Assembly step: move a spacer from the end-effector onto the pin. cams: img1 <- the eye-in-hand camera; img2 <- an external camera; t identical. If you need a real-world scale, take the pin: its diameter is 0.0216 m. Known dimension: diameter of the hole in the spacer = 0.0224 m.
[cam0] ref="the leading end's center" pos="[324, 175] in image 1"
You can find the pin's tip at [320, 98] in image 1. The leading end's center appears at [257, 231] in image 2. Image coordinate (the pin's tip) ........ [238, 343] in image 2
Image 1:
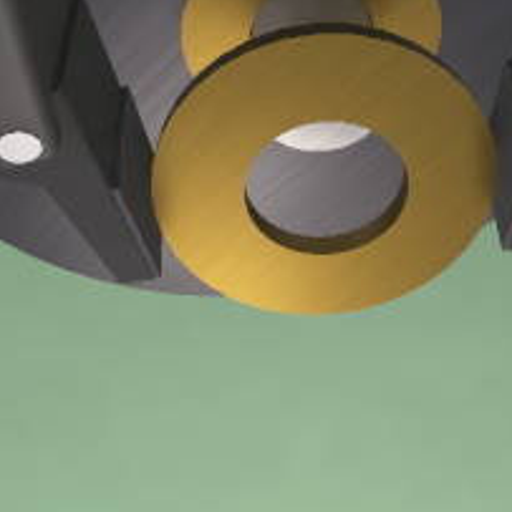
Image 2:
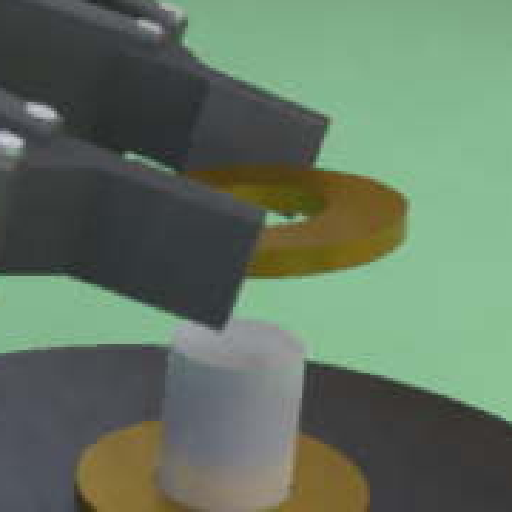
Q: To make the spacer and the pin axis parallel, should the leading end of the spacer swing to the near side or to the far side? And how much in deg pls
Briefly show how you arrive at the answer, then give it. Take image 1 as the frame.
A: Leading end at [324, 175]
10 mm back along its center line: [330, 214]
If it were straight, that would be at [329, 221]
The difference has a component of 5.9 px to the near side
At about 5.52 px/mm, that's 5.9 / 5.52 = 1.1 mm
Its back end leans asin(1.1 / 10) = 6° that way, so its leading end points to the far side
Answer: Near side, 6°
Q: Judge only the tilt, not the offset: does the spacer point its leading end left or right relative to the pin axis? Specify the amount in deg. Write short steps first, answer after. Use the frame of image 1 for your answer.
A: Leading end at [324, 175]
10 mm back along its center line: [330, 214]
If it were straight, that would be at [329, 221]
The difference has a component of 1.9 px right
At about 7.71 px/mm, that's 1.9 / 7.71 = 0.2 mm
Its back end leans asin(0.2 / 10) = 1° that way, so its leading end points left
Answer: Left, 1°
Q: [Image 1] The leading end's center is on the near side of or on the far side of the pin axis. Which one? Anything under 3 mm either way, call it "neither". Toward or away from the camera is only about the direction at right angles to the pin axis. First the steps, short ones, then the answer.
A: Image 1: leading end at [324, 175], pin at [320, 98]
Image 2: leading end at [257, 231], pin at [238, 343]
Let g be the gap along the axis, d the offset away from image 1's camera, and s the offset to the right in image 1
s ≈ -0.8 mm
In image 1 it looks 11.2 mm out along the axis: 0.53 g + 0.85 d + 0.01 s = 11.2
In image 2 it looks 17.2 mm out along the axis: 0.92 g - 0.05 d + 0.38 s = 17.2
Solving: g = 19.1 mm, d = 1.3 mm
Answer: neither
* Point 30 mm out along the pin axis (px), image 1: [335, 218]
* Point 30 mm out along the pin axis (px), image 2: [257, 162]
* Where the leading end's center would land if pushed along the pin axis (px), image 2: [245, 346]
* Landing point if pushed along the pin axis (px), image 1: [316, 105]
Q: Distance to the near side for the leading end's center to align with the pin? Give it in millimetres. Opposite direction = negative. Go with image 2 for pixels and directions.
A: -1.0
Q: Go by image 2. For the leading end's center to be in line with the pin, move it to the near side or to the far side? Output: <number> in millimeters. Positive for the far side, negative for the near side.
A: 1.0
